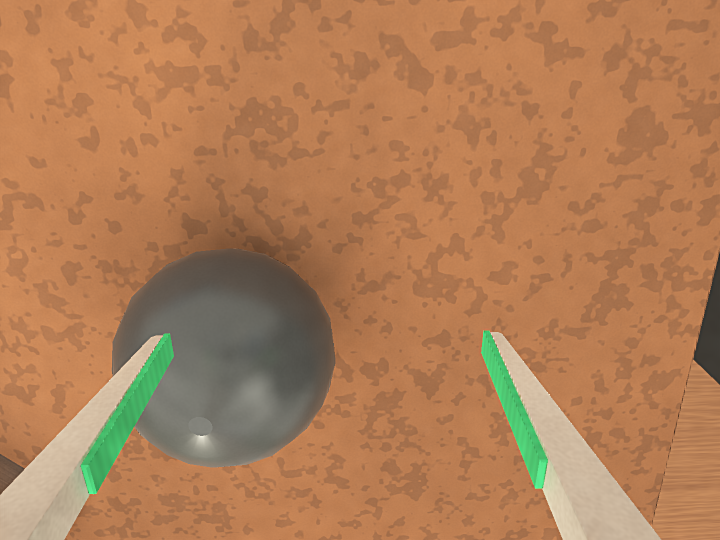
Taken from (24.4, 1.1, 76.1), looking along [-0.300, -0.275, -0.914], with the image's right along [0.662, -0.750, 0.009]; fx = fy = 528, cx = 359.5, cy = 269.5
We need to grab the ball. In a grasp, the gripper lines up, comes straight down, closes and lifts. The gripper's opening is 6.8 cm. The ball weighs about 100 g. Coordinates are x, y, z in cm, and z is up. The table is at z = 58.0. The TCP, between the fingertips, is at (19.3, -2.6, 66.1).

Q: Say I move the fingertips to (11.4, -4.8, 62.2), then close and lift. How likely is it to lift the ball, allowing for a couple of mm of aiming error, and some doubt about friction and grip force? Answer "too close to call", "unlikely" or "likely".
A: unlikely

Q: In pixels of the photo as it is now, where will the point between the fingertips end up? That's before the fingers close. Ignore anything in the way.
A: (235, 467)

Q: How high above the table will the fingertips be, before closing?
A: 4.2 cm

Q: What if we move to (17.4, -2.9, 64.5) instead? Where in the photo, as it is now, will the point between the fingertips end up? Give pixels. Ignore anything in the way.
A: (292, 366)

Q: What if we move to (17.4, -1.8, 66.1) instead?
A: (245, 377)

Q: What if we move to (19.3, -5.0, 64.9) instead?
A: (401, 369)

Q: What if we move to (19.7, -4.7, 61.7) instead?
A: (395, 296)

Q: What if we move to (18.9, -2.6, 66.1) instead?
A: (314, 355)

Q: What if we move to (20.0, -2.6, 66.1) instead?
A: (346, 323)
